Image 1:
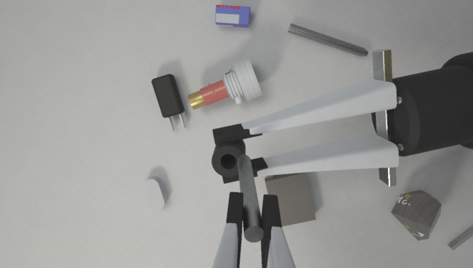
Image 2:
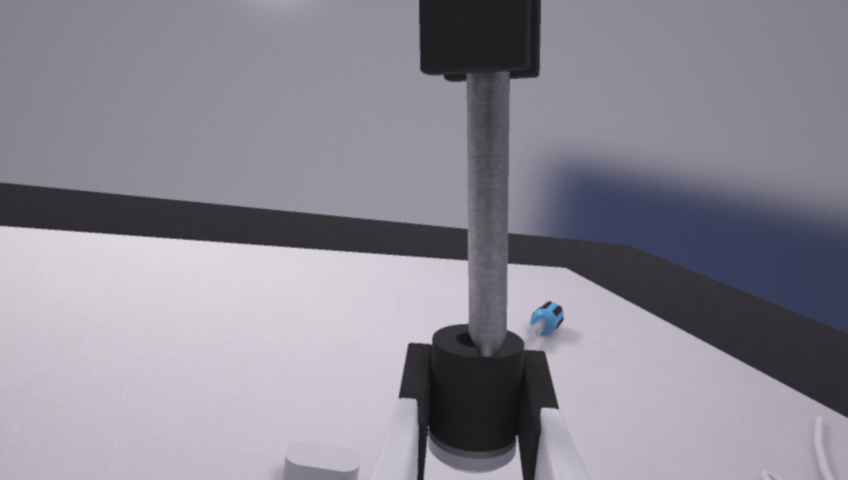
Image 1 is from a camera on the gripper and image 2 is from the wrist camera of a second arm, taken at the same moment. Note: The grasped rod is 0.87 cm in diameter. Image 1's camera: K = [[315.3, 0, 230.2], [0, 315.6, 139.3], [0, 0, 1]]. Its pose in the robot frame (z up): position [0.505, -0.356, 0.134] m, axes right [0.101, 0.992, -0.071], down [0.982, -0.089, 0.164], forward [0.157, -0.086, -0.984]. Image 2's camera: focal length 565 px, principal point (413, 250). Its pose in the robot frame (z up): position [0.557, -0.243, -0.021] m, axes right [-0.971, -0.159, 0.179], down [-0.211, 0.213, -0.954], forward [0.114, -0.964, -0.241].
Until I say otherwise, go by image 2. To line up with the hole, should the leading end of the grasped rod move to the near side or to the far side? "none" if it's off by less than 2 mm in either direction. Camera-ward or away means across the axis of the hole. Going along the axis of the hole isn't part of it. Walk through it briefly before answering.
Image 2: tip at (487, 351), hole at (478, 339)
Image 1: tip at (243, 157), hole at (228, 161)
Let g be the gap along the axis, d the offset away from image 2's camera, and s the offset to the right in image 2
s ≈ 2.5 mm
In image 2 it looks -2.6 mm out along the axis: 0.93 g + 0.36 d = -2.6
In image 1 it looks 9.6 mm across the axis (right is positive): -0.96 d - 0.28 s = 9.6
Solving: g = 1.4 mm, d = -10.7 mm
So: far side

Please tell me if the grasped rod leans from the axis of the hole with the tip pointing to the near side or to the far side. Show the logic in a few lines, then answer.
If it were straight, the grasped rod would be seen about 68° from end-on
It's seen about 64° from end-on
Its tail end leans 68 - 64 = 4° to the near side, so its tip points to the far side
So: far side

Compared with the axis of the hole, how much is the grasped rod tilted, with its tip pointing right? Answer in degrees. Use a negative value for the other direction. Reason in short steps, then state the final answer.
Tip at (487, 351)
50 mm back along its center line: (488, 131)
If it were straight, that would be at (502, 130)
The difference has a component of 14.3 px left
At about 4.83 px/mm, that's 14.3 / 4.83 = 3.0 mm
Its tail end leans asin(3.0 / 50) = 3° that way, so its tip points right
So: +3
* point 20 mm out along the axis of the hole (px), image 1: (226, 174)
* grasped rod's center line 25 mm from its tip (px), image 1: (246, 174)
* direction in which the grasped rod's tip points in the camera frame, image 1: [-0.02, -0.36, 0.93]
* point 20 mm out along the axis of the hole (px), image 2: (482, 262)
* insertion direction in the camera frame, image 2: [-0.03, 0.97, 0.22]
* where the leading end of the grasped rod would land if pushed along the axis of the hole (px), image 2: (487, 357)
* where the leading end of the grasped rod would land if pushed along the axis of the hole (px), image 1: (243, 156)
